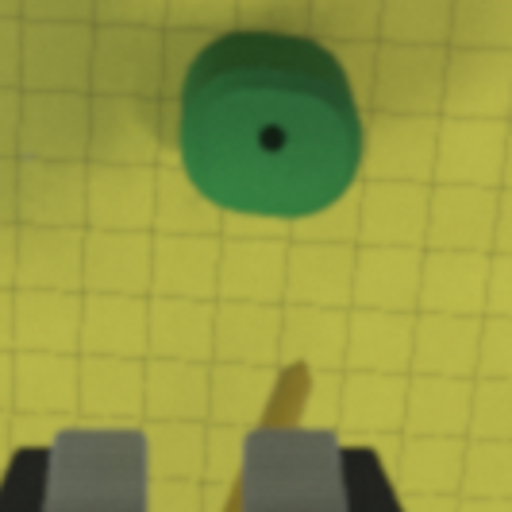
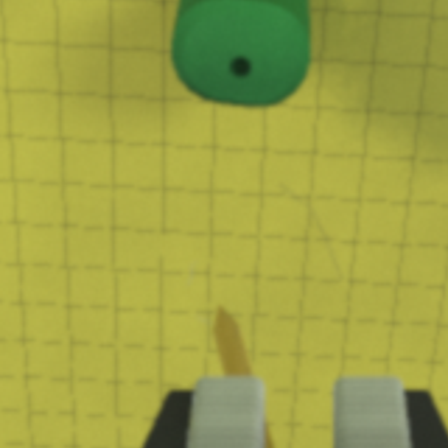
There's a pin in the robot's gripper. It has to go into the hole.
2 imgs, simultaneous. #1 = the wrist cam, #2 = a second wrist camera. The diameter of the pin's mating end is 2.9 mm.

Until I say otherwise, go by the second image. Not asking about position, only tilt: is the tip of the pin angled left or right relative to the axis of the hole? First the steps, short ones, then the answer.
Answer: Tip at [220, 306]
10 mm back along its center line: [235, 362]
If it were straight, that would be at [215, 363]
The difference has a component of 19.6 px right
At about 9.92 px/mm, that's 19.6 / 9.92 = 2.0 mm
Its rear end leans asin(2.0 / 10) = 12° that way, so its tip points left
So: Left
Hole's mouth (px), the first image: [272, 138]
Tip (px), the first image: [302, 361]
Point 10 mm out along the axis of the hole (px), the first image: [275, 166]
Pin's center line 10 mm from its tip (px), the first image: [282, 413]
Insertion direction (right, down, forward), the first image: [0.00, -0.40, 0.91]
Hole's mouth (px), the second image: [240, 67]
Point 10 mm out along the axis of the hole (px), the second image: [238, 98]
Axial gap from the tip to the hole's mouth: 60.4 mm
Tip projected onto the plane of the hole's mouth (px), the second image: [239, 66]
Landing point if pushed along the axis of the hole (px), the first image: [273, 139]
